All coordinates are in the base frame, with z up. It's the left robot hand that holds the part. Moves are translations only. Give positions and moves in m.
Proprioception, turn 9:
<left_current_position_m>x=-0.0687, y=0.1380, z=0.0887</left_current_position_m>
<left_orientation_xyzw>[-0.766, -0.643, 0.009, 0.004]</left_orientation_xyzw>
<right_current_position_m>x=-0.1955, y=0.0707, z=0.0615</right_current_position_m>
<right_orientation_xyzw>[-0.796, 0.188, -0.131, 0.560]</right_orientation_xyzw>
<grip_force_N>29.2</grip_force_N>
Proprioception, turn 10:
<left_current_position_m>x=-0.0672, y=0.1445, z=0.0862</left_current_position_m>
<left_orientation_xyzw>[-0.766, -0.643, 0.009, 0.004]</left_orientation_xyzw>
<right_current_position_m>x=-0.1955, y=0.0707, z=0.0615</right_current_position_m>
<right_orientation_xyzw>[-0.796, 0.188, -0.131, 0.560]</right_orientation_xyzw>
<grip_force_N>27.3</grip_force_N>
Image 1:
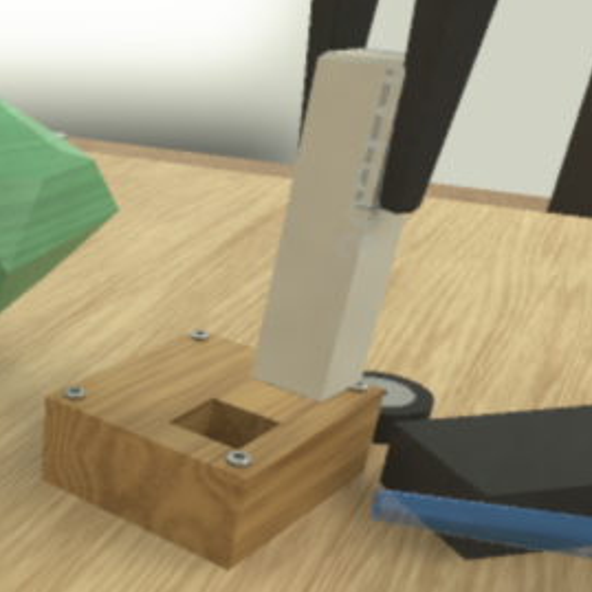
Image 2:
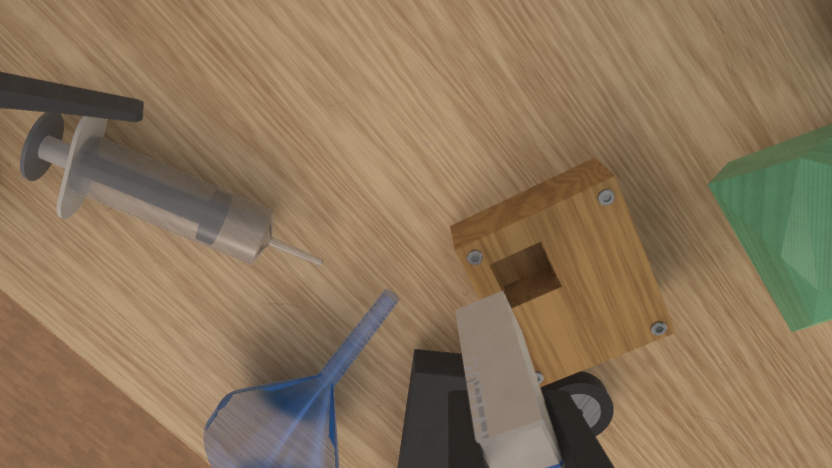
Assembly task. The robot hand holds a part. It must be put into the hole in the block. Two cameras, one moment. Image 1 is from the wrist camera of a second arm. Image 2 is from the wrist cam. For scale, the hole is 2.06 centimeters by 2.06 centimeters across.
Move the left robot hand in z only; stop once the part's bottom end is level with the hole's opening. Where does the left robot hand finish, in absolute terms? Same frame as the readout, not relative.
x=-0.0672, y=0.1445, z=0.0695

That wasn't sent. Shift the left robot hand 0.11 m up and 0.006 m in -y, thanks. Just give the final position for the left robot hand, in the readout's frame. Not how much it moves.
x=-0.0672, y=0.1385, z=0.1962

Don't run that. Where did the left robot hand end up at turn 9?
x=-0.0687, y=0.1380, z=0.0887
